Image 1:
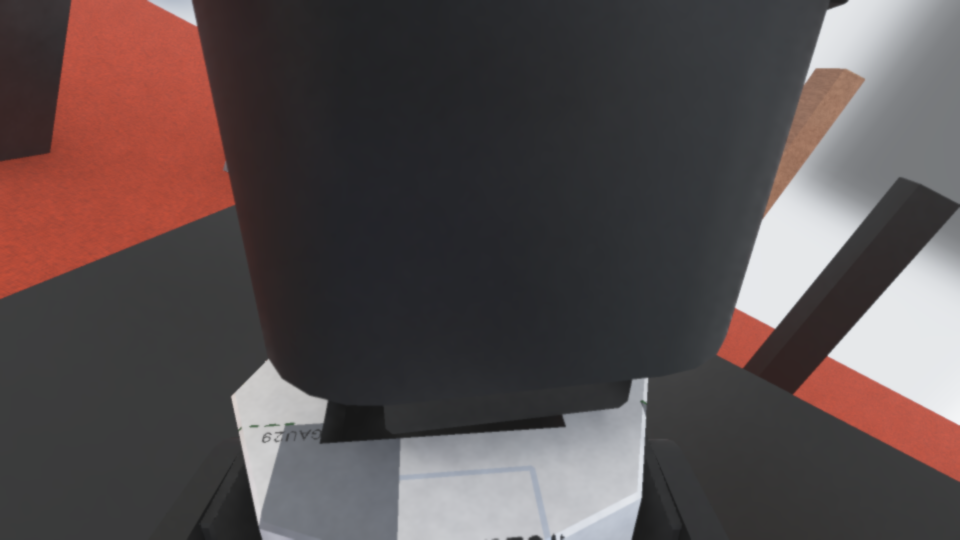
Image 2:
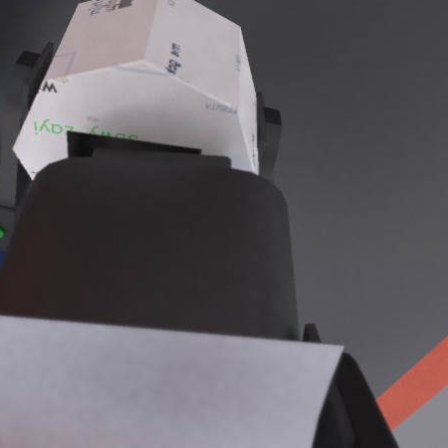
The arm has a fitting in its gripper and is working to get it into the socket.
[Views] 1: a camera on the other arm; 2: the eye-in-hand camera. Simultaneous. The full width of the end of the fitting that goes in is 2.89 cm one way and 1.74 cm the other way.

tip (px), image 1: [495, 374]
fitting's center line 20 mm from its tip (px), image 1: [502, 238]

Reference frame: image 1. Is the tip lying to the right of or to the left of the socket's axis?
right

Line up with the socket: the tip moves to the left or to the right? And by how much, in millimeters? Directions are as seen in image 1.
7 mm left
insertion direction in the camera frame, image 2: [0.10, -0.70, 0.71]
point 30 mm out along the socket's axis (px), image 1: [436, 166]
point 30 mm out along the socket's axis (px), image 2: [108, 280]
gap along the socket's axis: 1 mm
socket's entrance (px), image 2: [132, 169]
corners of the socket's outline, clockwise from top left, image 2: [66, 130], [202, 149], [191, 205], [68, 187]
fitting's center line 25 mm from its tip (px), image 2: [150, 271]
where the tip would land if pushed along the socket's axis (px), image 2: [163, 174]

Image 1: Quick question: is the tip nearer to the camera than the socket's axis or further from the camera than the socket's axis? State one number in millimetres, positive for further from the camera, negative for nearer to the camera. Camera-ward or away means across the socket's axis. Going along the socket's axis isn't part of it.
0

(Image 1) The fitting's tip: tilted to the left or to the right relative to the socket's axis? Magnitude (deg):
1° left
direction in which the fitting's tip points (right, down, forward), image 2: [0.08, -0.70, 0.71]
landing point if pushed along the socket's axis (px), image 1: [495, 383]
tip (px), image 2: [162, 179]
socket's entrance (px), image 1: [442, 384]

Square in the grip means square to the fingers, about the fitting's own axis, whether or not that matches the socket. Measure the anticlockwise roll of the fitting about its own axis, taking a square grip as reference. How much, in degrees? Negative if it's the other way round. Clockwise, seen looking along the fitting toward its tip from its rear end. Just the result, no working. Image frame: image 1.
0
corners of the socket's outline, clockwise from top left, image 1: [337, 348], [538, 338], [566, 427], [319, 443]

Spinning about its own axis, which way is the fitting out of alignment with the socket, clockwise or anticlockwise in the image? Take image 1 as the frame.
It's out anticlockwise.

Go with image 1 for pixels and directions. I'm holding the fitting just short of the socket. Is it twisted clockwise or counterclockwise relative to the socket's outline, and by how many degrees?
Counterclockwise, 4 degrees.

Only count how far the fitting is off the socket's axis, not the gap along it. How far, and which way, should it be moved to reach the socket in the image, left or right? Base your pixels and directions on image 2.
7 mm left
